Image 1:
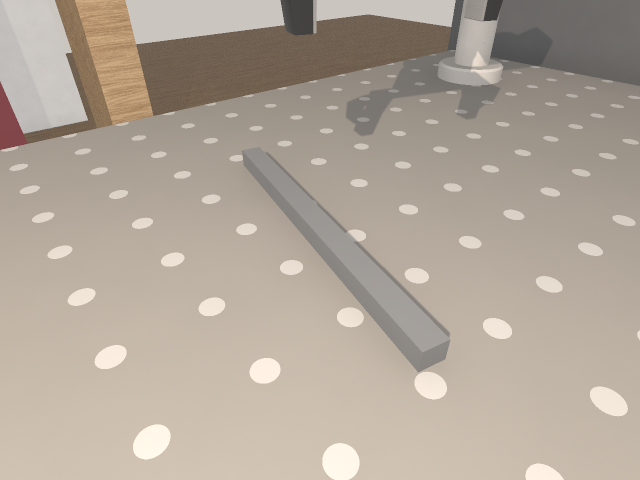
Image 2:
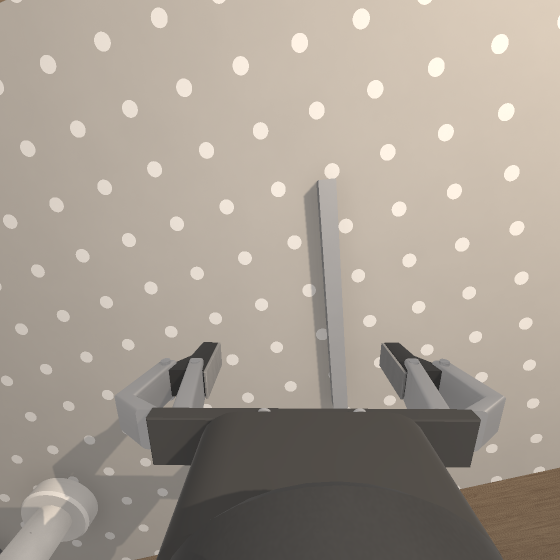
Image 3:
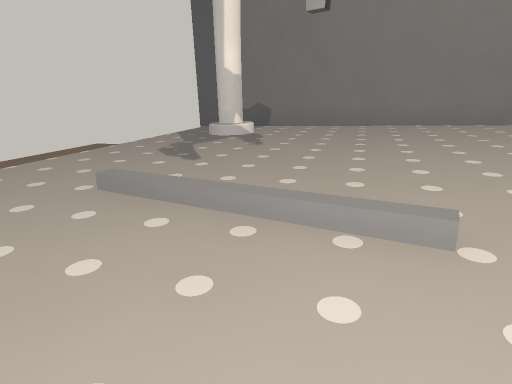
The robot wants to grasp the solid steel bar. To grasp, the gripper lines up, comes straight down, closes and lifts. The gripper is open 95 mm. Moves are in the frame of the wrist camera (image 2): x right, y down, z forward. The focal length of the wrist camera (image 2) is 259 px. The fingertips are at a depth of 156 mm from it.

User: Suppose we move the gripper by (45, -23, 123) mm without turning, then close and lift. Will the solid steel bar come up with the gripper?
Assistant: Yes.
